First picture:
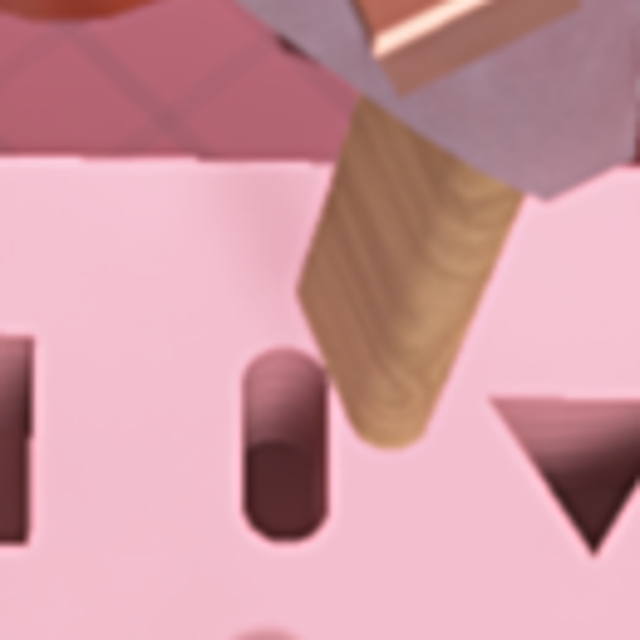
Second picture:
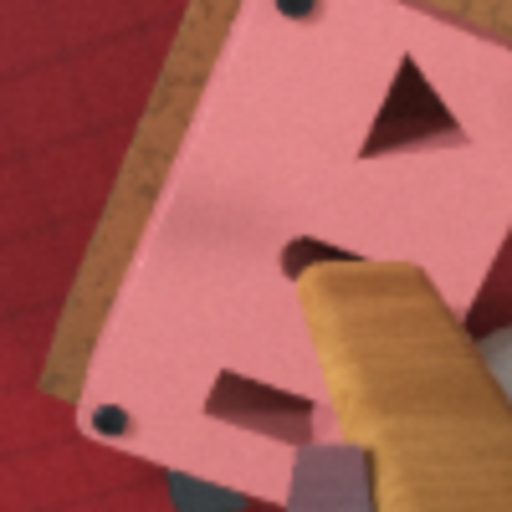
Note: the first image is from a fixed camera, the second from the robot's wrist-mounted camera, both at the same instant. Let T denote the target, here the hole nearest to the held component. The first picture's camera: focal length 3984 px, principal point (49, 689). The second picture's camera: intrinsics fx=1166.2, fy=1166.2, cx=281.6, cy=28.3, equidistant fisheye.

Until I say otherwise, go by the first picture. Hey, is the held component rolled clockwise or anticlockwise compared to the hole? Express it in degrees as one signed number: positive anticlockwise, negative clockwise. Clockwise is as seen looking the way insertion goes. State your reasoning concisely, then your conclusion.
Across its leading end, its midline runs from (323, 363) to (402, 341)
Matched to the hole, that would run from (320, 349) to (405, 355)
So it's rolled about 21° anticlockwise
Answer: 21
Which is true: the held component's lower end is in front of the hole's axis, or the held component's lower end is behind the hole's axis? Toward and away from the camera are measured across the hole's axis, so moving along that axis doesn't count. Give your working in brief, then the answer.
The first picture: leading end at (362, 352), hole at (285, 444)
The second picture: leading end at (363, 286), hole at (339, 273)
Let g be the gap along the axis, d the offset away from the first picture's camera, and s the offset to the right in the first picture
s ≈ 5.6 mm
In the first picture it looks 8.9 mm out along the axis: 0.45 g + 0.89 d - 0.02 s = 8.9
In the second picture it looks 2.7 mm out along the axis: 0.4 g - 0.63 d - 0.67 s = 2.7
Solving: g = 17.9 mm, d = 1.1 mm
Answer: Behind
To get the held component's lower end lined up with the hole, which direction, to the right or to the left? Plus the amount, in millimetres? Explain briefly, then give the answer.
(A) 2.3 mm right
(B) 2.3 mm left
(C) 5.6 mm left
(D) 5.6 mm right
Leading end at (362, 352), hole at (285, 444)
Gap along the axis ≈ 17.8 mm
Pushed straight in, it lands at (347, 443)
Its miss has a component of 61.3 px to the right
Scale that way ≈ 10.85 px/mm
Offset = 61.3 / 10.85 = 5.6 mm
Answer: C
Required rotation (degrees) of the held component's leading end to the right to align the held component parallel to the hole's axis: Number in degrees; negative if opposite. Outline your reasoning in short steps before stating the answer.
Leading end at (362, 352)
30 mm back along its center line: (424, 187)
If it were straight, that would be at (391, 178)
The difference has a component of 33.9 px to the right
At about 12.34 px/mm, that's 33.9 / 12.34 = 2.7 mm
Its tail end leans asin(2.7 / 30) = 5° that way, so its leading end points to the left
Answer: 5
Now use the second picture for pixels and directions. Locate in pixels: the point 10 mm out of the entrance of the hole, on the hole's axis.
(344, 298)
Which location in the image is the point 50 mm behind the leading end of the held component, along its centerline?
(438, 439)
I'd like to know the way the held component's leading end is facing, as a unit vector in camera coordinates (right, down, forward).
[-0.09, -0.12, 0.99]
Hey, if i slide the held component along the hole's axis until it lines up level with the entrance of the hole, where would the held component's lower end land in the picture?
(352, 242)
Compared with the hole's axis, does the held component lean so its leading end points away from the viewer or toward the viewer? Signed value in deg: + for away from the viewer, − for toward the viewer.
3
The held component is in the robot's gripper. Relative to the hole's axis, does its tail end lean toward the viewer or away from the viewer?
Toward
